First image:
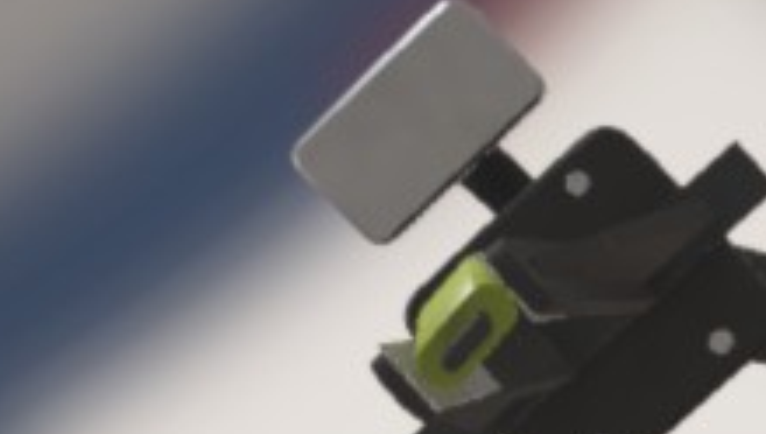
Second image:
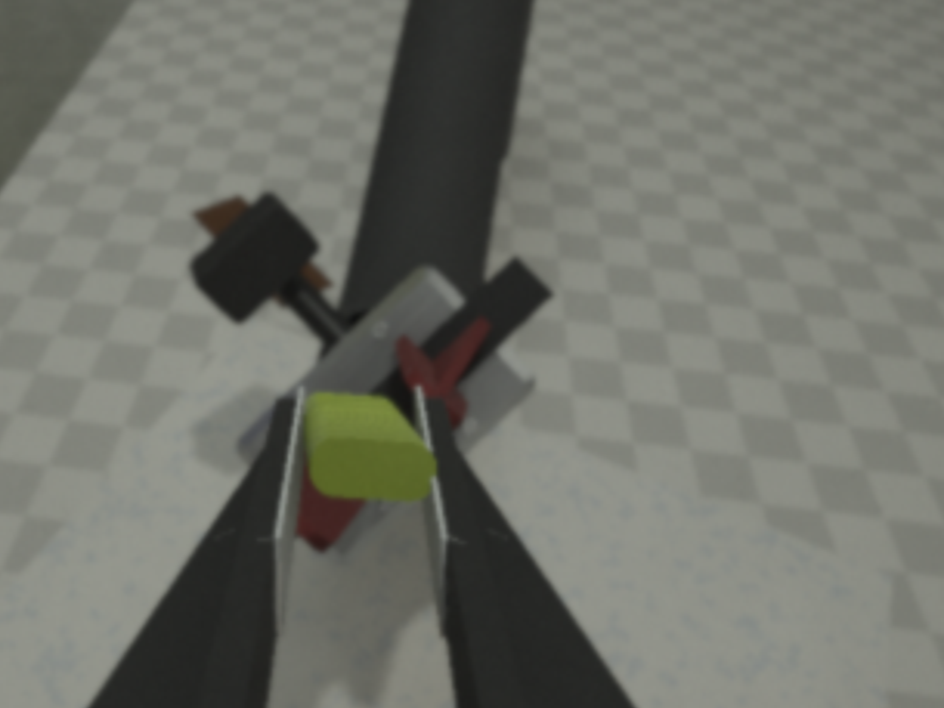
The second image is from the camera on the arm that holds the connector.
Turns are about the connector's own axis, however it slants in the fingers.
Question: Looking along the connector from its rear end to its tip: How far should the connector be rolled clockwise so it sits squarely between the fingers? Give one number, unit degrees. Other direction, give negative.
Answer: -5
